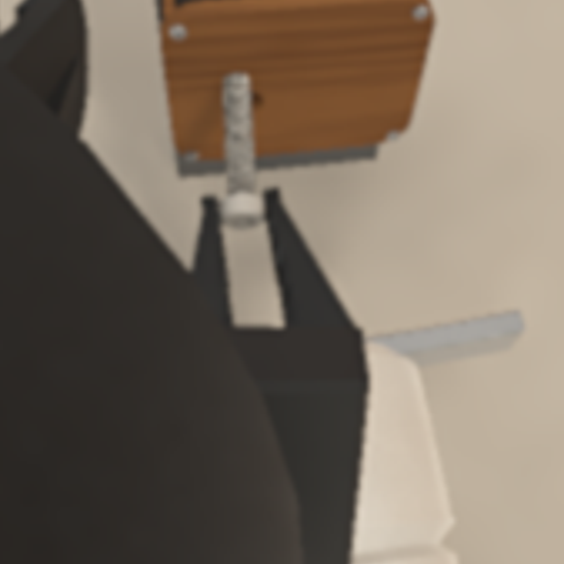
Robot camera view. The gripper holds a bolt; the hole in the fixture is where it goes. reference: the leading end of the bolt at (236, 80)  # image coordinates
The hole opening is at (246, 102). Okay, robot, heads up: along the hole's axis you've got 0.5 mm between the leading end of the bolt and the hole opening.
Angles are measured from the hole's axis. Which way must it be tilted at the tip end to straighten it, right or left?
left
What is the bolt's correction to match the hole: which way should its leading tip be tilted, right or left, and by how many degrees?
Left, 4 degrees
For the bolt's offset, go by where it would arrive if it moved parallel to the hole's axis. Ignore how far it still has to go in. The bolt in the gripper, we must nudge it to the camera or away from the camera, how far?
Away from the camera, 12.4 mm.
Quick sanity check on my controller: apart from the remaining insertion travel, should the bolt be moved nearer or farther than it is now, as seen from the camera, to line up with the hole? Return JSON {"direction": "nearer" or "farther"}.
{"direction": "farther"}
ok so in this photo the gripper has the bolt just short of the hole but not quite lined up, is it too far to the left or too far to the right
too far to the left
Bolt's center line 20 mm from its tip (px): (239, 139)
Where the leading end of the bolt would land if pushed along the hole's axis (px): (236, 79)
